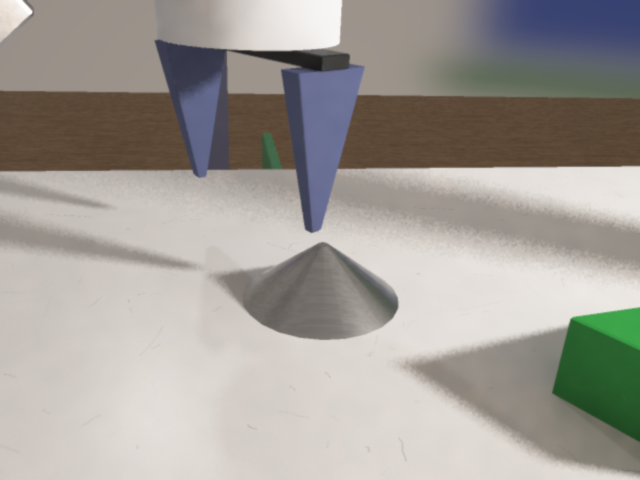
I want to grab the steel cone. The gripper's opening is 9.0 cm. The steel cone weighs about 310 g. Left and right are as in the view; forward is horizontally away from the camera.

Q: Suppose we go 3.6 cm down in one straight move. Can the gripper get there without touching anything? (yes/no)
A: no
